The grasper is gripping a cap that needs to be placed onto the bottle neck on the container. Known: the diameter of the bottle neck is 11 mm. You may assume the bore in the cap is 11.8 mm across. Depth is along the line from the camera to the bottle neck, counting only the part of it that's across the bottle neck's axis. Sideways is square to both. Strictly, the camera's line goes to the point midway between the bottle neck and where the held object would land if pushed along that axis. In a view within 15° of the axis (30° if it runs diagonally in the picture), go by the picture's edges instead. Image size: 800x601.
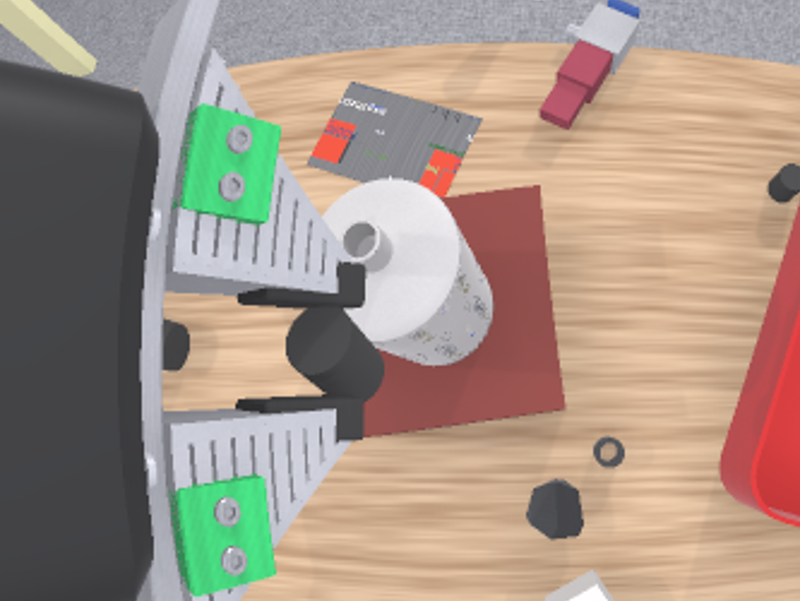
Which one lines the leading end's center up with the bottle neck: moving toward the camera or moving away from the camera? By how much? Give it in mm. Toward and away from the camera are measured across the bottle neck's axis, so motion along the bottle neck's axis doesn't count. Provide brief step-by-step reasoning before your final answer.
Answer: Leading end at (354, 374), bottle neck at (359, 239)
Gap along the axis ≈ 3.6 mm
Pushed straight on, it lands at (359, 375)
Its miss has a component of 61.9 px toward the camera
Scale that way ≈ 3.73 px/mm
Offset = 61.9 / 3.73 = 16.6 mm
Answer: away, 16.6 mm

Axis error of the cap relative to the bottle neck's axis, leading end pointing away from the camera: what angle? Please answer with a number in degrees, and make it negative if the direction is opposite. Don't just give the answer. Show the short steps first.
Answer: If it were straight, the cap would be seen about 20° from end-on
It's seen about 32° from end-on
Its tail end leans 32 - 20 = 12° away from the camera, so its leading end points toward the camera
Answer: -12

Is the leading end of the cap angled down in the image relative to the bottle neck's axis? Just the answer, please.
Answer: yes

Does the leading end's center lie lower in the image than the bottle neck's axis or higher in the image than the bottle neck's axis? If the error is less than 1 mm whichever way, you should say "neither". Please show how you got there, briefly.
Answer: Leading end at (354, 374), bottle neck at (359, 239)
Gap along the axis ≈ 3.6 mm
Pushed straight on, it lands at (359, 375)
Its miss has a component of 119.1 px down in the image
Scale that way ≈ 4.24 px/mm
Offset = 119.1 / 4.24 = 28.1 mm
Answer: lower
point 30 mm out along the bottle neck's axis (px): (313, 198)
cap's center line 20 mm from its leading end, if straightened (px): (321, 367)
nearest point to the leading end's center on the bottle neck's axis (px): (354, 235)
